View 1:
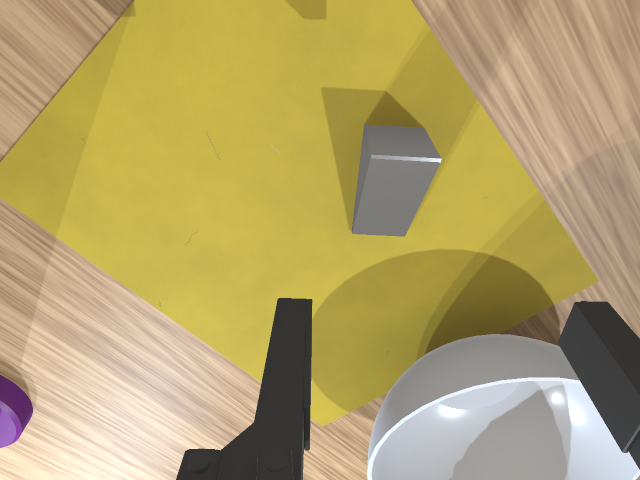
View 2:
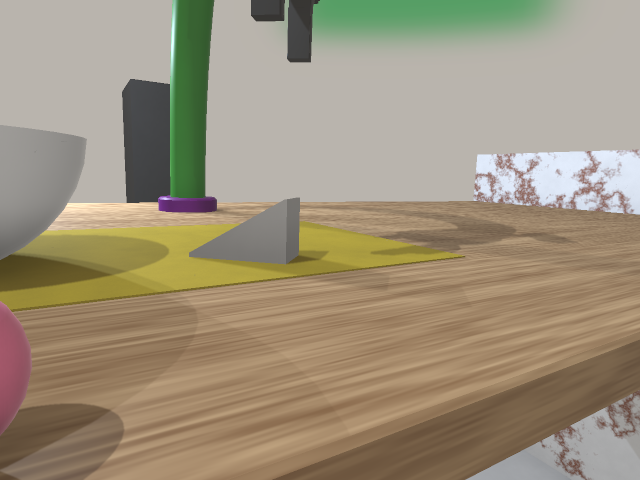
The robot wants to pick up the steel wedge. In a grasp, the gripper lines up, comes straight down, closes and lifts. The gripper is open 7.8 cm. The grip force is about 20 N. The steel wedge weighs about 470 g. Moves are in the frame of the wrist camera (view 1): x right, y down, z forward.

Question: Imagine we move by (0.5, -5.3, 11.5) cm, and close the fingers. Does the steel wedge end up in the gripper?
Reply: Yes

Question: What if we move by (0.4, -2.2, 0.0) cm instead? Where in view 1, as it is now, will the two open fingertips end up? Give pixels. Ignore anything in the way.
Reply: (325, 247) and (578, 249)

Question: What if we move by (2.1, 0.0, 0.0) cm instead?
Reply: (381, 319) and (634, 322)
